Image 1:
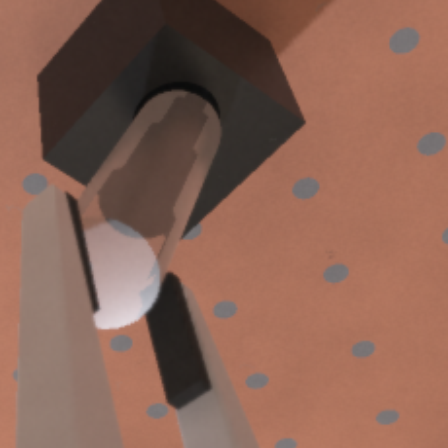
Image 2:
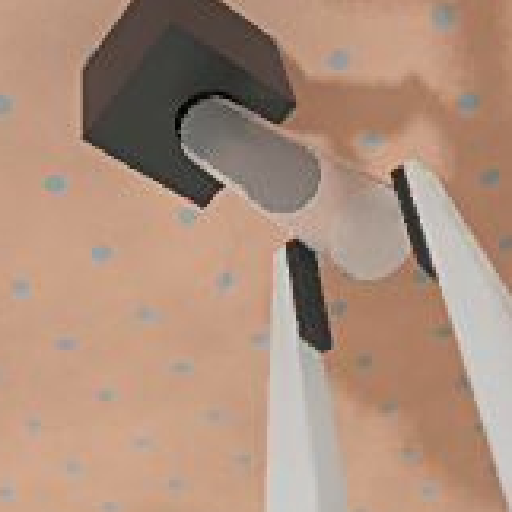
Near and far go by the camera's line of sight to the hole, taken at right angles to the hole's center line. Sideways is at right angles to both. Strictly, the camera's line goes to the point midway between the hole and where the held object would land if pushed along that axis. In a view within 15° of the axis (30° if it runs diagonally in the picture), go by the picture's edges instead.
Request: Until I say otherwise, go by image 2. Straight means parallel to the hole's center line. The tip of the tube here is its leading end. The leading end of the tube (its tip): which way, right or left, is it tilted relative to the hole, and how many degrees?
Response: Left, 18°

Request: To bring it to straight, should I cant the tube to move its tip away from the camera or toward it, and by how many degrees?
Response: Tip toward the camera, 14°
